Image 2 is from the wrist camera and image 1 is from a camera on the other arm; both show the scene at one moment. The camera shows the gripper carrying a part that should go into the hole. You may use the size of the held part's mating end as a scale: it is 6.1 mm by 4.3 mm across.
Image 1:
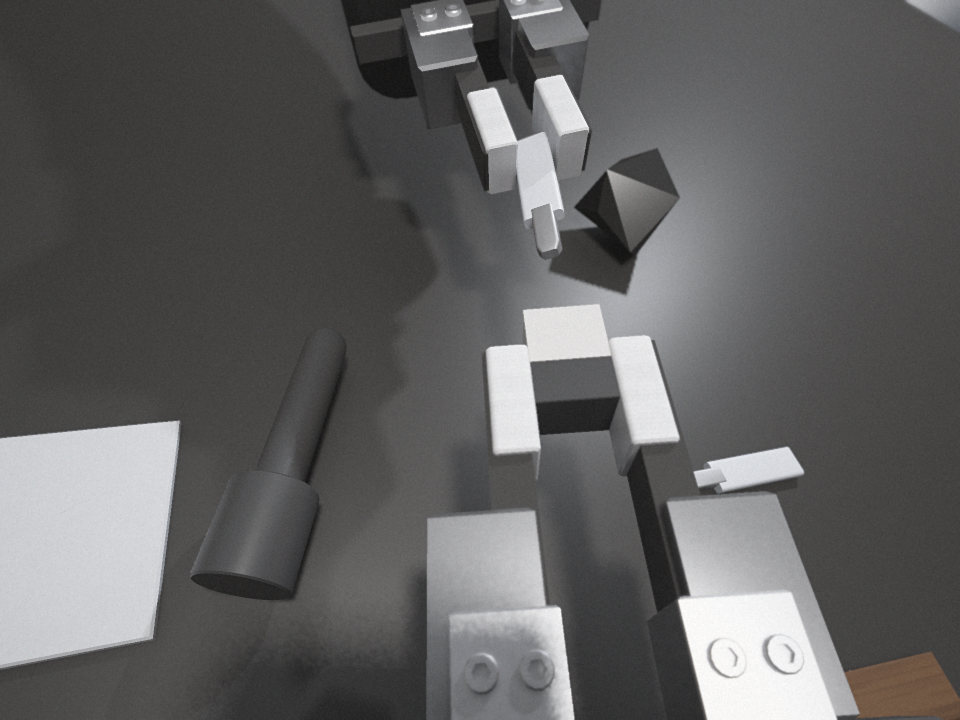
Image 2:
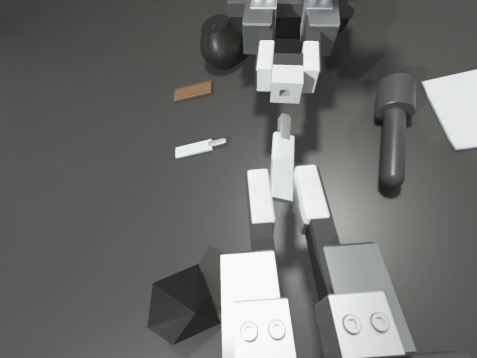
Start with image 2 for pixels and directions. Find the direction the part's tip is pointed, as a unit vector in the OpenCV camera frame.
[0.12, -0.89, 0.44]
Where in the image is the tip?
(284, 115)
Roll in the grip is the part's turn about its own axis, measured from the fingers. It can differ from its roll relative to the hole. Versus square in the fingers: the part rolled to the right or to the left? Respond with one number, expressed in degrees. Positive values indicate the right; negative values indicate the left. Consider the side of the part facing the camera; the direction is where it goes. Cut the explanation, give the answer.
+17
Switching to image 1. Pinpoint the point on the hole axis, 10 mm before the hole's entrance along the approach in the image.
(553, 295)
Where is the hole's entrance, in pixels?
(558, 327)
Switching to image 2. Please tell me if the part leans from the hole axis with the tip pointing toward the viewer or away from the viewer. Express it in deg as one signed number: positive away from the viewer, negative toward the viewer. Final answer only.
0
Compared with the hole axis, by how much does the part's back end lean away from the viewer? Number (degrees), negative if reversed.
0
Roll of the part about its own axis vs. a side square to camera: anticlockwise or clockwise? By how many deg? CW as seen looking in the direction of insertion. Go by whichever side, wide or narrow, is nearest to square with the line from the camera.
Unclear from this view: somewhere between 45° clockwise and 15° clockwise. A closer look or another angle would help.
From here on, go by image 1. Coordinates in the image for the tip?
(550, 254)
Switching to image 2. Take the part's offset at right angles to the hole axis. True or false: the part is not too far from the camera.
True
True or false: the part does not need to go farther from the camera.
False
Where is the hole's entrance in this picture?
(285, 93)
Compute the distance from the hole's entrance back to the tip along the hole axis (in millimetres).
19.9 mm
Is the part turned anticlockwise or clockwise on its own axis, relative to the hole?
clockwise
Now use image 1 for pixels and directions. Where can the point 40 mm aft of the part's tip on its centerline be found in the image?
(533, 157)
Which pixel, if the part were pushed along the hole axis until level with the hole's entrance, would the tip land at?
(561, 315)
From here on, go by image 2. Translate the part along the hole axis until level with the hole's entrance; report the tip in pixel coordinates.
(286, 87)
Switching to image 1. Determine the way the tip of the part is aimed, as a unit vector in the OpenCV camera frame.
[0.05, 0.83, -0.56]
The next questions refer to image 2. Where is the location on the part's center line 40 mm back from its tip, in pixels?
(281, 184)
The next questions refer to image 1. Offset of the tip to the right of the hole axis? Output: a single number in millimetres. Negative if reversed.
+1.1
